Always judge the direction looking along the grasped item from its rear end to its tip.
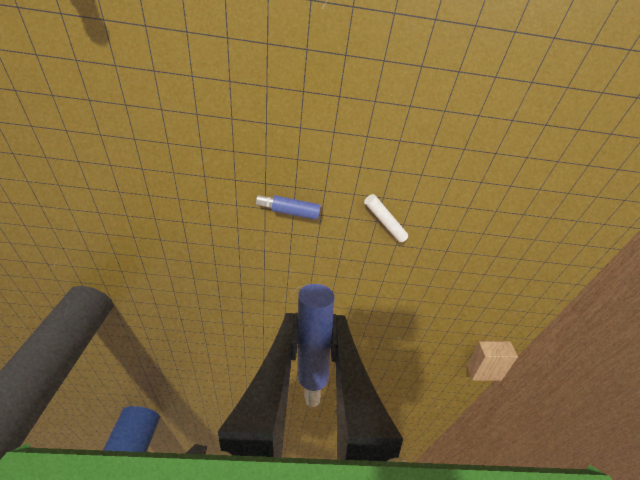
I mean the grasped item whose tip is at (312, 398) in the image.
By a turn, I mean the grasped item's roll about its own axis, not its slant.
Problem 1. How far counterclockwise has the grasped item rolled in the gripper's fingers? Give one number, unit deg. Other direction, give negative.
16
